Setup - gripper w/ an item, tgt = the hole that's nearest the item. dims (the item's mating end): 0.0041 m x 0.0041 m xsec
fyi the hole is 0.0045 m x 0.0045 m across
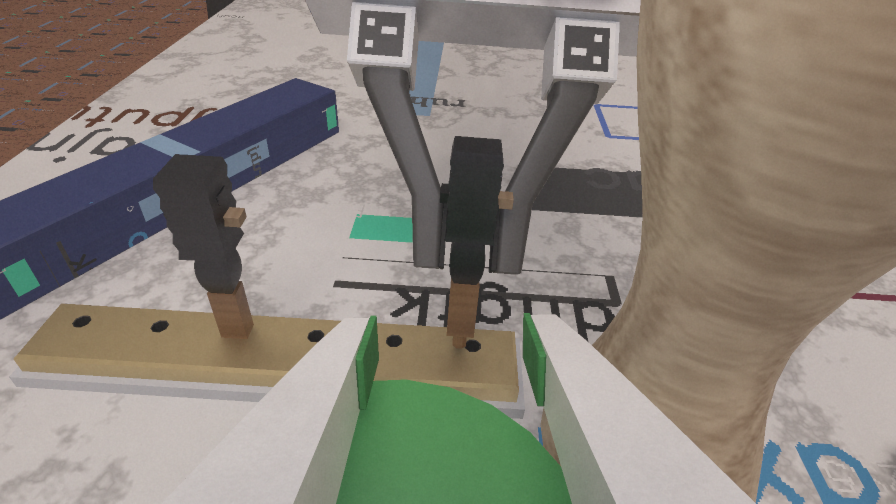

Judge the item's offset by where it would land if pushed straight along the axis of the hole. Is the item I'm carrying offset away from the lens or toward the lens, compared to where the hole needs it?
It's offset toward the lens.
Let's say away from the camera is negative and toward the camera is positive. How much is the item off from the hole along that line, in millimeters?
+1.3 mm
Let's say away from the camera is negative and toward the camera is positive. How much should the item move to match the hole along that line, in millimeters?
-1.3 mm
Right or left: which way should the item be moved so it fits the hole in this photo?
right
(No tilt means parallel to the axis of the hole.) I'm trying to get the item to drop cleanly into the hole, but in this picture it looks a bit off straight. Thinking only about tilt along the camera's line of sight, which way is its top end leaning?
Away from the camera
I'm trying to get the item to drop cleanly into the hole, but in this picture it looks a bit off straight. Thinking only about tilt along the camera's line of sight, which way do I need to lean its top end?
Toward the camera
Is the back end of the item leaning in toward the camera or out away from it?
away
